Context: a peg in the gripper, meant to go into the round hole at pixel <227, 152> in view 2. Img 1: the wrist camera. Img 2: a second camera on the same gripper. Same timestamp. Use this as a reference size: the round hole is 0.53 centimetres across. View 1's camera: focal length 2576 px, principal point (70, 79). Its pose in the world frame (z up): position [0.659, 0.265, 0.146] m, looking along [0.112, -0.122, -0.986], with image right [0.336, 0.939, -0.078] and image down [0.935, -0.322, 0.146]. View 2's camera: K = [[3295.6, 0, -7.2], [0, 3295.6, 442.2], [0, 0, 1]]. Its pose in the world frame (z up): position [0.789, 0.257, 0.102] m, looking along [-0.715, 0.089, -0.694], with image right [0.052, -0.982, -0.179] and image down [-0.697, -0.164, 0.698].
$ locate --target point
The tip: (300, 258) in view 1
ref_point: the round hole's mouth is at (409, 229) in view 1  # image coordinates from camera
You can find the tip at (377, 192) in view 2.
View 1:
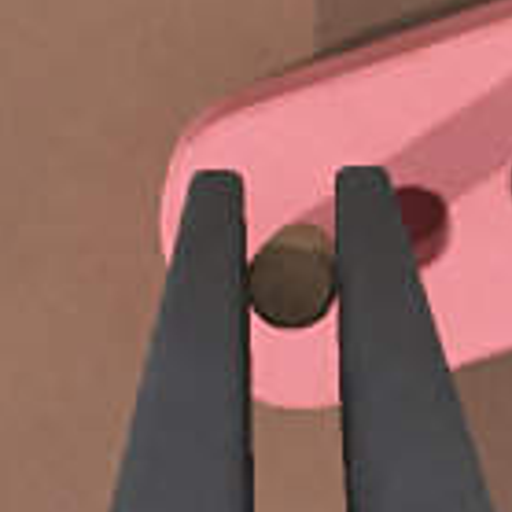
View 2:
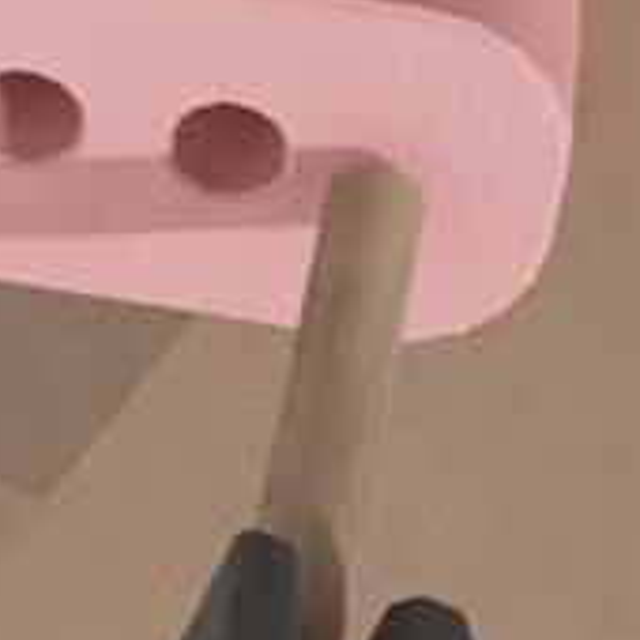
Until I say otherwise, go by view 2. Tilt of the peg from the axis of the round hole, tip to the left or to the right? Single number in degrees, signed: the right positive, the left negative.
+2
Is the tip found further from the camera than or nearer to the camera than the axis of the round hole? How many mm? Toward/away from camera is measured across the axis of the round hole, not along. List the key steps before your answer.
View 2: tip at (377, 192), round hole at (227, 152)
View 1: tip at (300, 258), round hole at (409, 229)
Let g be the gap along the axis, d the offset away from view 2's camera, and s the offset to the right in view 2
s ≈ 7.0 mm
In view 2 it looks 0.4 mm out along the axis: 0.65 g + 0.76 d - 0.03 s = 0.4
In view 1 it looks 0.1 mm out along the axis: 0.21 g - 0.98 d + 0.06 s = 0.1
Solving: g = 0.4 mm, d = 0.4 mm
Final answer: Further, 0.4 mm
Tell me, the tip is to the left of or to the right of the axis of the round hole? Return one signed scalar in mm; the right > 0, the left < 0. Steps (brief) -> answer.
Tip at (377, 192), round hole at (227, 152)
Gap along the axis ≈ 0.5 mm
Pushed straight in, it lands at (379, 185)
Its miss has a component of 154.8 px to the right
Scale that way ≈ 22.19 px/mm
Offset = 154.8 / 22.19 = 7.0 mm
Final answer: +7.0
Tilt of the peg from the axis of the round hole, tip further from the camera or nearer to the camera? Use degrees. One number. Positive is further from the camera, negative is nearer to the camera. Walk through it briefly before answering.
Tip at (377, 192)
20 mm back along its center line: (303, 558)
If it were straight, that would be at (329, 508)
The difference has a component of 59.0 px further from the camera
At about 16.68 px/mm, that's 59.0 / 16.68 = 3.5 mm
Its tail end leans asin(3.5 / 20) = 10° that way, so its tip points nearer to the camera
Final answer: -10
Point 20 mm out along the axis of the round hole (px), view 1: (429, 304)
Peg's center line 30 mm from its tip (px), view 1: (292, 280)
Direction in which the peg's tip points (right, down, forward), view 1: [0.10, 0.03, 0.99]
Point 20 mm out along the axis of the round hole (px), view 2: (164, 463)
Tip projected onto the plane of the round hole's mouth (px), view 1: (300, 256)
